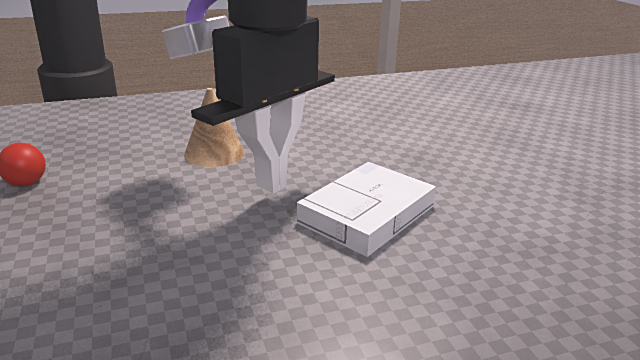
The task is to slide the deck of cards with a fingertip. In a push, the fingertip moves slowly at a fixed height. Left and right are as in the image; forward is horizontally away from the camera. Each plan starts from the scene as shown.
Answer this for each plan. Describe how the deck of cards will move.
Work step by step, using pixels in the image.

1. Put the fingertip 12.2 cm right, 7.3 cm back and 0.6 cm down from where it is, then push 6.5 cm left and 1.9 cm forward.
Center of mass: (367, 204)
Path: (436, 247) to (343, 230)
Looking along the push, its line passes 4.1 cm left of the center of mass.
Pushing on the left turns it clockwise.
Answer: It slides, and turns clockwise by about 30° (seen from above).

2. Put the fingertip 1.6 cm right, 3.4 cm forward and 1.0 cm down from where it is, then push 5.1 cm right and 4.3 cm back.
Center of mass: (367, 204)
Path: (292, 177) to (354, 203)
The line of the push goes through the center of mass.
That leaves almost no lever to turn it.
Answer: It slides along with almost no turn.

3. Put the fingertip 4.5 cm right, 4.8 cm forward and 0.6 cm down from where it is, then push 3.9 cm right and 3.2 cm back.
Center of mass: (367, 204)
Path: (326, 166) to (372, 184)
Looking along the push, its line passes 3.0 cm left of the center of mass.
Pushing on the left turns it clockwise.
Answer: It slides, and turns clockwise by about 20° (seen from above).
